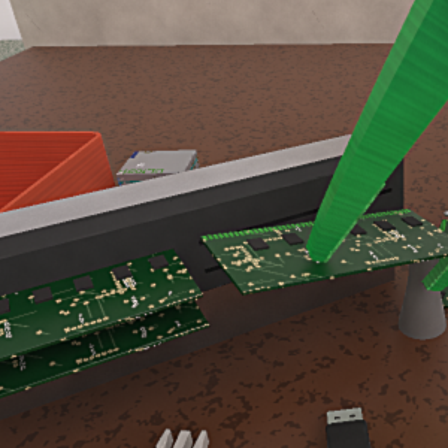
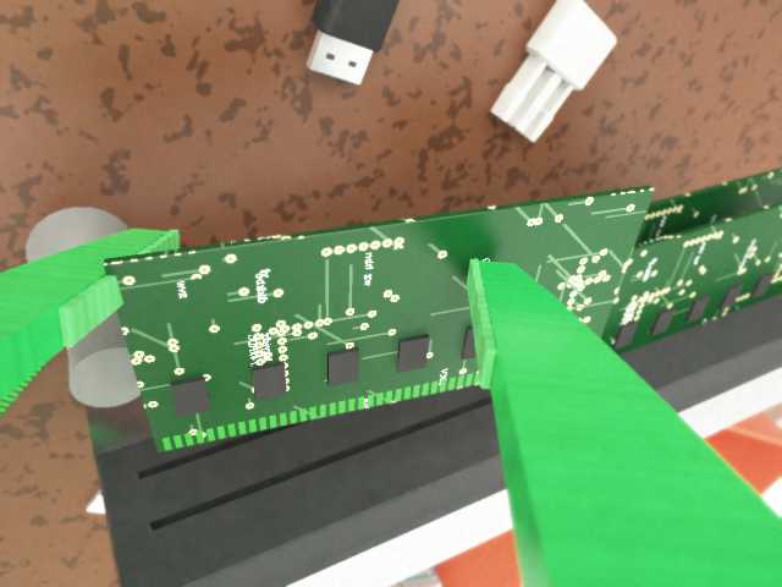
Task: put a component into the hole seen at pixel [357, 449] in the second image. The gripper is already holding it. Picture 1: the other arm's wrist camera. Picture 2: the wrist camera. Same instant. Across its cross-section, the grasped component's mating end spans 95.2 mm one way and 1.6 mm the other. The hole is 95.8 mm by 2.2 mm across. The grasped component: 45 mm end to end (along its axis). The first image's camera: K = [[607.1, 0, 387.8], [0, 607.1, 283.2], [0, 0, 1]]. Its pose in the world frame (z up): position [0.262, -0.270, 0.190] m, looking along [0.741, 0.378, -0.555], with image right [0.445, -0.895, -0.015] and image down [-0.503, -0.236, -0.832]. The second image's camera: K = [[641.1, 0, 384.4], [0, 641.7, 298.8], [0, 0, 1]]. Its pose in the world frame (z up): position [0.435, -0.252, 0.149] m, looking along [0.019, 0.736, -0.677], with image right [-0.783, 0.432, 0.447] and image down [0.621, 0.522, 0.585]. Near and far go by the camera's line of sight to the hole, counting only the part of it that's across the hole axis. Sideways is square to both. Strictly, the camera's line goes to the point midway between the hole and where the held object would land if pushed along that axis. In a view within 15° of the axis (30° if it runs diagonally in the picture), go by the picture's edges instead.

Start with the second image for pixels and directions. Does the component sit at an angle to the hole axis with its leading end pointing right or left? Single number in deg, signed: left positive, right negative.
+0.2
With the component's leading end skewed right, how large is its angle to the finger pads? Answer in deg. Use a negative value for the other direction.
-0.1
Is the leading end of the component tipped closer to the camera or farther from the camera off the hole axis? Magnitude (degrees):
farther, 0.5°
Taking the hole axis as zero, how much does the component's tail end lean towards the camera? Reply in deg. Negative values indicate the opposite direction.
+0.5
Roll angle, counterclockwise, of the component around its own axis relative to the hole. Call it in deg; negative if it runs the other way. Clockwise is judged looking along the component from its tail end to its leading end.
-8.8
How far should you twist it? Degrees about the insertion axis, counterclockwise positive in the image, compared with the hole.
+8.8
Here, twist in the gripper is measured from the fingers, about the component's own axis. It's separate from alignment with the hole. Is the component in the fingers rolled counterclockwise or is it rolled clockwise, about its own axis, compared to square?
counterclockwise
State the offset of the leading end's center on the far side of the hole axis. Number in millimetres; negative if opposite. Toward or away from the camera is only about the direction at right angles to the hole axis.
-5
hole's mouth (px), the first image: [302, 214]
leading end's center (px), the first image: [314, 222]
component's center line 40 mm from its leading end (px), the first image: [362, 264]
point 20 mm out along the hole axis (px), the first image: [322, 232]
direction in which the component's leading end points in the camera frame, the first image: [-0.53, -0.46, 0.72]
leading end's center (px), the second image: [394, 399]
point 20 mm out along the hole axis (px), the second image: [358, 392]
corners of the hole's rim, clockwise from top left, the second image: [158, 519], [512, 387], [517, 393], [161, 527]
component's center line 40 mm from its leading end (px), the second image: [408, 243]
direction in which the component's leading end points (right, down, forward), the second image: [-0.05, 0.77, 0.64]
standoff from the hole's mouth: 23 mm
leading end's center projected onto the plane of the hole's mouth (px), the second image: [389, 467]
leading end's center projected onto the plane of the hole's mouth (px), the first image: [291, 201]
